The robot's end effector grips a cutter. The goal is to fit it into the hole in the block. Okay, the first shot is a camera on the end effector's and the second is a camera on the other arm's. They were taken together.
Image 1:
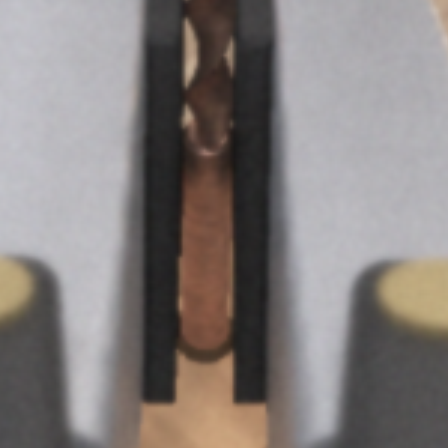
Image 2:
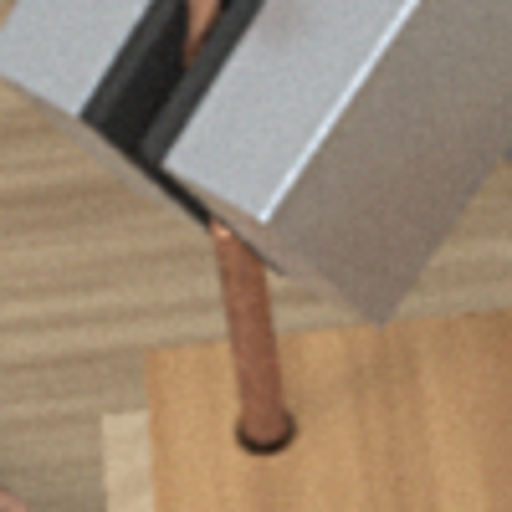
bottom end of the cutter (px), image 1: [205, 332]
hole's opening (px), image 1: [205, 332]
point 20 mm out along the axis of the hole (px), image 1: [219, 159]
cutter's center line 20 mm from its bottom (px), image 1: [207, 149]
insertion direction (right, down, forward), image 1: [-0.06, 0.71, 0.71]
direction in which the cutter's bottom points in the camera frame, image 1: [-0.02, 0.73, 0.68]
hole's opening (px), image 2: [265, 430]
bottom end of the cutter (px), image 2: [266, 427]
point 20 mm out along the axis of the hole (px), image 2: [233, 224]
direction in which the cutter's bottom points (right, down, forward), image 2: [0.03, 0.58, 0.82]
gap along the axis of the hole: 0 mm
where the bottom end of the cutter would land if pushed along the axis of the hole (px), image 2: [266, 429]
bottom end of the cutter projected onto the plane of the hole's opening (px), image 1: [205, 334]

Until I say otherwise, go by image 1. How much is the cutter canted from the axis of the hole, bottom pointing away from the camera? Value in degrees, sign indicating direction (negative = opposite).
-2

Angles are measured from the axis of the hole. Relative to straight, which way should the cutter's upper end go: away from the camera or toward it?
Its upper end should go toward the camera.

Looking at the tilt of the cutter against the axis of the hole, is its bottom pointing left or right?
right

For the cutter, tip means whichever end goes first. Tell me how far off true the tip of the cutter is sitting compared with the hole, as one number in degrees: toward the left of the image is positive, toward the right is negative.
-2°

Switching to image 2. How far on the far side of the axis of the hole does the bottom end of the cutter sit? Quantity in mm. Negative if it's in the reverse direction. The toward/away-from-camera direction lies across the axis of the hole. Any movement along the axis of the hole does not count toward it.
0

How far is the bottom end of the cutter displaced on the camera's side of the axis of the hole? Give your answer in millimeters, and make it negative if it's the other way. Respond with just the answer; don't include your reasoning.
0
